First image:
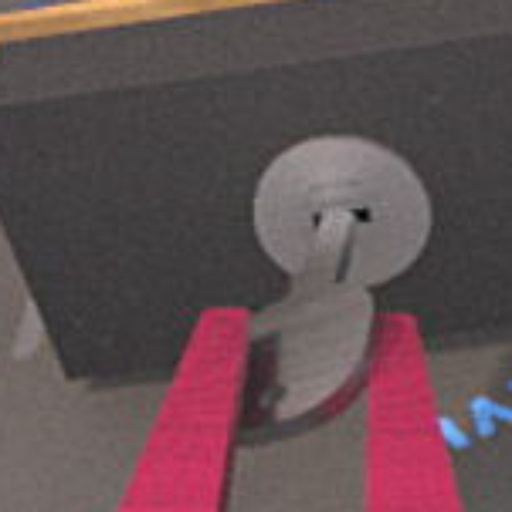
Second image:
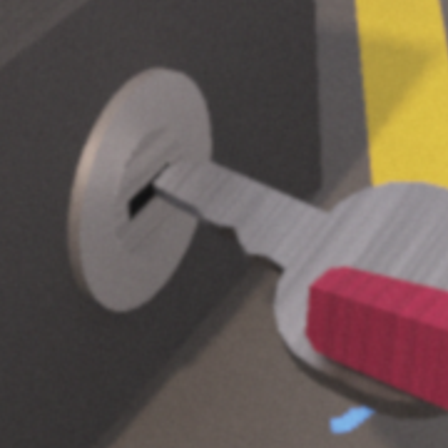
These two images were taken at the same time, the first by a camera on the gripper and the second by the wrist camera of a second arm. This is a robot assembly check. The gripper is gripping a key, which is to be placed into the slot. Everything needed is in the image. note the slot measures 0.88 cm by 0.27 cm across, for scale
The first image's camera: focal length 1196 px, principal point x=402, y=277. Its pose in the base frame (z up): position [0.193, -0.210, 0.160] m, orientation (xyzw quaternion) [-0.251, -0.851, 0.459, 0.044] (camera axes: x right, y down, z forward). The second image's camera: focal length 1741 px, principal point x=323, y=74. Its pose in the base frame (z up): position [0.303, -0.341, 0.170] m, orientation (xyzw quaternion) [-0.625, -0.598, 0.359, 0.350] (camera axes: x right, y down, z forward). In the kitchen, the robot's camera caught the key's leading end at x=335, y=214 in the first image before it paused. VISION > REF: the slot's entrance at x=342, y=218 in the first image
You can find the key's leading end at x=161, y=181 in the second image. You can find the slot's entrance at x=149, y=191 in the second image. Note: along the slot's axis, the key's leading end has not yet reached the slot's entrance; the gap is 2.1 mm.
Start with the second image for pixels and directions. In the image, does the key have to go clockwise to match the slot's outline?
Yes.

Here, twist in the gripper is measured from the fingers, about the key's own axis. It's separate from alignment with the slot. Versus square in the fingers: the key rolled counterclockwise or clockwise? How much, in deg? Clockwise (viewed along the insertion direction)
30.8° counterclockwise

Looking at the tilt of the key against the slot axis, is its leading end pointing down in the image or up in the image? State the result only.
Up

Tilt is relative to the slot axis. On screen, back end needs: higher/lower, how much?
Higher, 8.2°

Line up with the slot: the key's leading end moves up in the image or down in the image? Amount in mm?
1.3 mm down
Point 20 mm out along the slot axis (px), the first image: x=336, y=294
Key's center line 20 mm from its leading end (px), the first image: x=310, y=300
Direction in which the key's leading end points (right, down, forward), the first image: [0.13, -0.65, 0.75]
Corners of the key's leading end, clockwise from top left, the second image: x=166, y=167, x=170, y=180, x=157, y=196, x=152, y=183
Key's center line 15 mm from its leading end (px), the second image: x=271, y=231
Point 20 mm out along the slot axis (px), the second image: x=309, y=233
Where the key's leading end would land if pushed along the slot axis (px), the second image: x=145, y=177
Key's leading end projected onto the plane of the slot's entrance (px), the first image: x=336, y=206

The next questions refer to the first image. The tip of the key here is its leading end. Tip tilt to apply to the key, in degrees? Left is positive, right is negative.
+7.0°

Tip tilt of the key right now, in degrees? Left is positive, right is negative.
-7.0°
